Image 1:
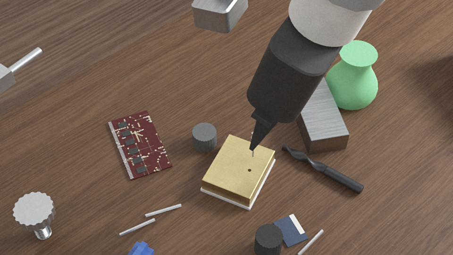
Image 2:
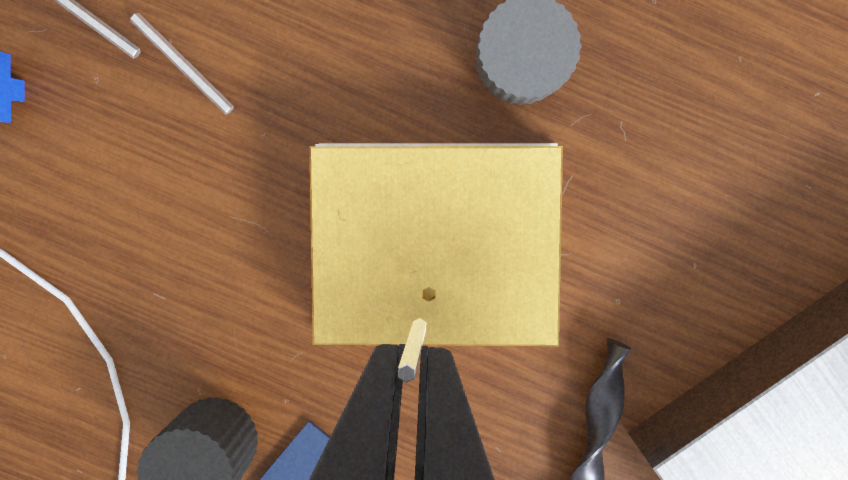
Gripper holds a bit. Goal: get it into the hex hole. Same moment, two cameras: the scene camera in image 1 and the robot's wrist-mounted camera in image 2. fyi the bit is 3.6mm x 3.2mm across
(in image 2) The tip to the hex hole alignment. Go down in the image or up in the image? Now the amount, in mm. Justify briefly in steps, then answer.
Tip at (419, 325), hex hole at (428, 294)
Gap along the axis ≈ 28.4 mm
Pushed straight in, it lands at (422, 302)
Its miss has a component of 8.0 px down in the image
Scale that way ≈ 3.54 px/mm
Offset = 8.0 / 3.54 = 2.3 mm
So: 2.3 mm up
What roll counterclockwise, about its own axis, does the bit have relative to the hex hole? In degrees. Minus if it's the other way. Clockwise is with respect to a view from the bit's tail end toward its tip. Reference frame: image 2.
-4
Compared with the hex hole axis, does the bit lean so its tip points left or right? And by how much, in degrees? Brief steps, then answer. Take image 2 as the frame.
Tip at (419, 325)
30 mm back along its center line: (410, 359)
If it were straight, that would be at (414, 359)
The difference has a component of 4.7 px left
At about 5.11 px/mm, that's 4.7 / 5.11 = 0.9 mm
Its tail end leans asin(0.9 / 30) = 2° that way, so its tip points right
So: 2 degrees right
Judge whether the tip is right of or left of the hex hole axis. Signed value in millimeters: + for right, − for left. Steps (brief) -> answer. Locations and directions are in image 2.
Tip at (419, 325), hex hole at (428, 294)
Gap along the axis ≈ 28.4 mm
Pushed straight in, it lands at (422, 302)
Its miss has a component of 6.1 px left
Scale that way ≈ 3.59 px/mm
Offset = 6.1 / 3.59 = 1.7 mm
So: -1.7
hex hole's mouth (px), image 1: (249, 170)
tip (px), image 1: (251, 156)
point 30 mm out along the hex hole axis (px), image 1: (250, 153)
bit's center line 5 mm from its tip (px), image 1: (252, 153)
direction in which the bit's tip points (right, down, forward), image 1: [0.00, 0.62, 0.79]
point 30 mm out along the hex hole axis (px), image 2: (426, 317)
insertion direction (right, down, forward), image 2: [0.02, -0.10, 0.99]
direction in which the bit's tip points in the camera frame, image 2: [0.05, -0.10, 0.99]
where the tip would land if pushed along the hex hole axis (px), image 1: (250, 172)
